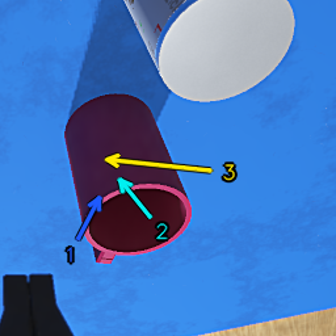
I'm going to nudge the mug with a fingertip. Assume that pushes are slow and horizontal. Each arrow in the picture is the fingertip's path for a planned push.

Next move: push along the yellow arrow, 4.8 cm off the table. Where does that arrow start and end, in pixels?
From [210, 170] to [107, 159]

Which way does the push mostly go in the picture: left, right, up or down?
left

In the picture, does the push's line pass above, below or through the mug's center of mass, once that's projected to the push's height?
Above it

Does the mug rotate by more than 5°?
Yes
